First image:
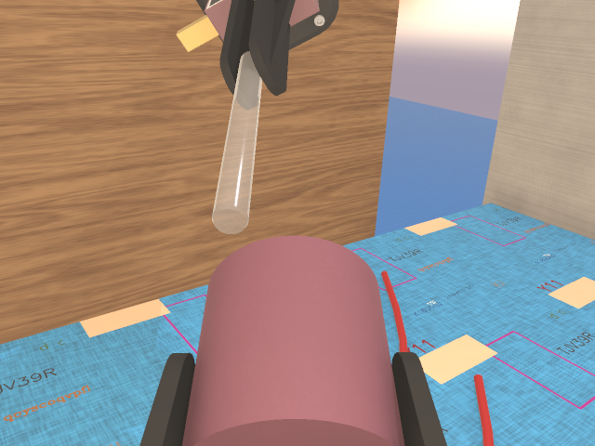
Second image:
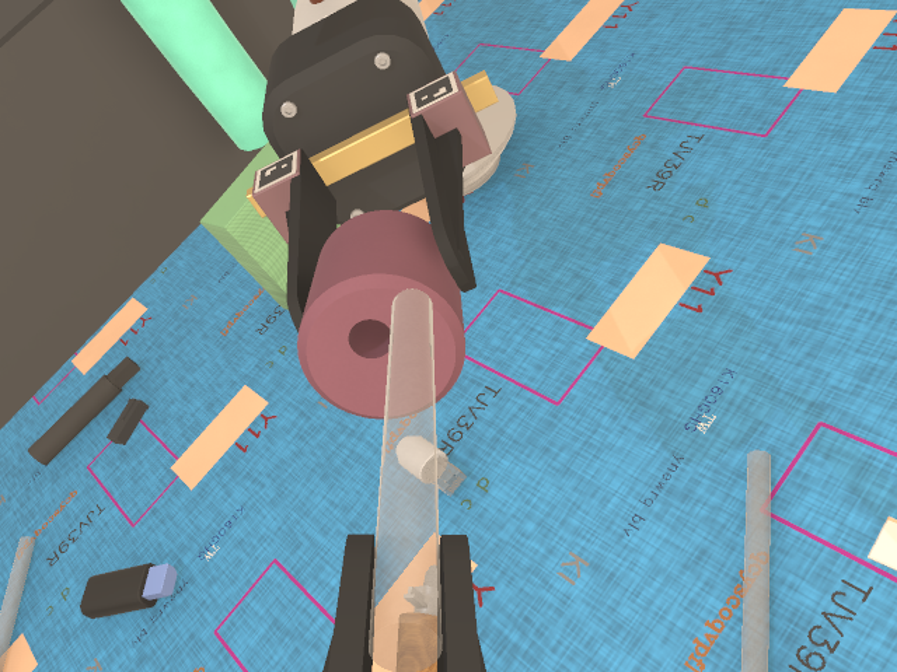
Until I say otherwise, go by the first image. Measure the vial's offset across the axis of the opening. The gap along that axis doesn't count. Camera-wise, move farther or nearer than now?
Farther
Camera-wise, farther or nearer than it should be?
Nearer
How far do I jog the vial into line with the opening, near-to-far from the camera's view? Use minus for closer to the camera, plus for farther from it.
+6 mm
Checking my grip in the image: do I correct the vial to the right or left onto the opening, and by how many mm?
Right, 15 mm
